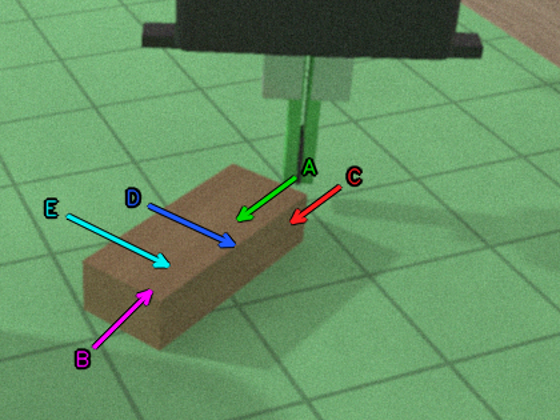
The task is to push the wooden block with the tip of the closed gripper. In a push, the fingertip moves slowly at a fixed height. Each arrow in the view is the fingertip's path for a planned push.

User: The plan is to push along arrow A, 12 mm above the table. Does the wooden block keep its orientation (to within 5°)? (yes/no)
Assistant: yes
